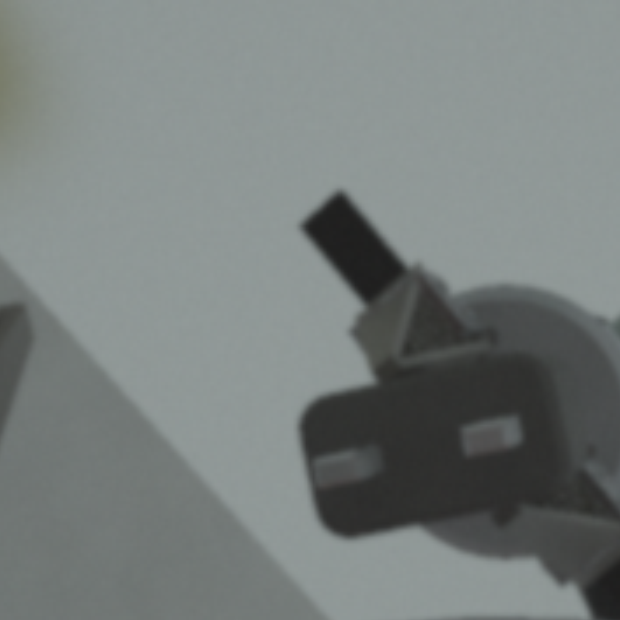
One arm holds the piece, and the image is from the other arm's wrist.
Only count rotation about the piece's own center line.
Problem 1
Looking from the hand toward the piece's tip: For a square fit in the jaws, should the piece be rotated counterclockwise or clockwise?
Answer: clockwise
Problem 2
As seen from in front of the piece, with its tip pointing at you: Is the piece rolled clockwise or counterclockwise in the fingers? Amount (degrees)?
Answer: clockwise, 28°
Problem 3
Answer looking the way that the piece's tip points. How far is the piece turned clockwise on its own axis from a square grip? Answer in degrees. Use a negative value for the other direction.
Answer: -28
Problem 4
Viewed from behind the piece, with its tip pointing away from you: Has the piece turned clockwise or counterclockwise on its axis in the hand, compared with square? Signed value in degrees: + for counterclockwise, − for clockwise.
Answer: 28
